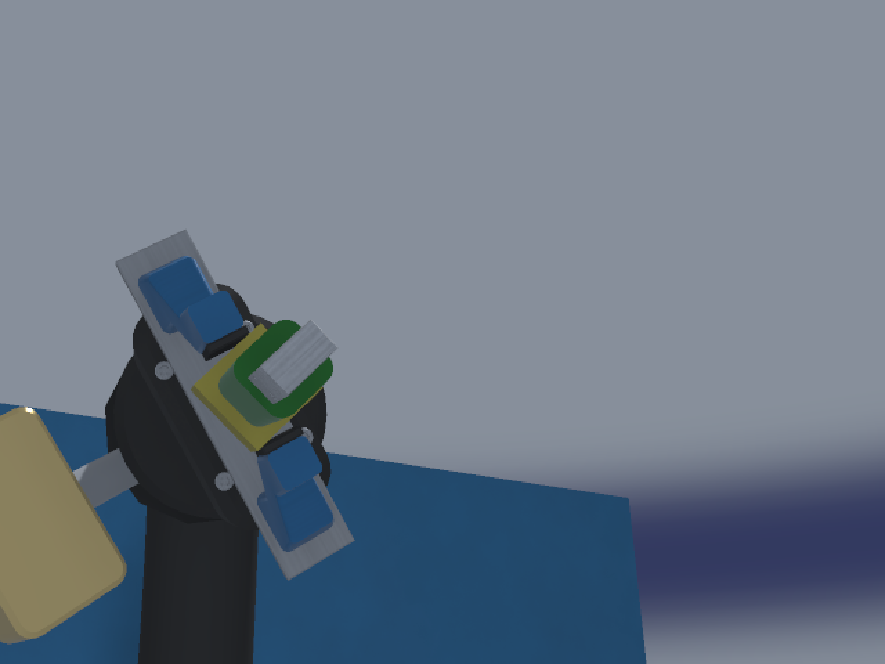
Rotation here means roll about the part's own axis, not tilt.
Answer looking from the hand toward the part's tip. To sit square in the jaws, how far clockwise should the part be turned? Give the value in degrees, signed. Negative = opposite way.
-15
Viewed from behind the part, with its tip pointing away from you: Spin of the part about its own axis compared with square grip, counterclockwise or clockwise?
Clockwise
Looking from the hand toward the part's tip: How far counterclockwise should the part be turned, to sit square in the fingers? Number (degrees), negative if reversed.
+15
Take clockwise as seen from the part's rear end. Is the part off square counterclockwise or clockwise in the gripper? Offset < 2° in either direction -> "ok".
Clockwise
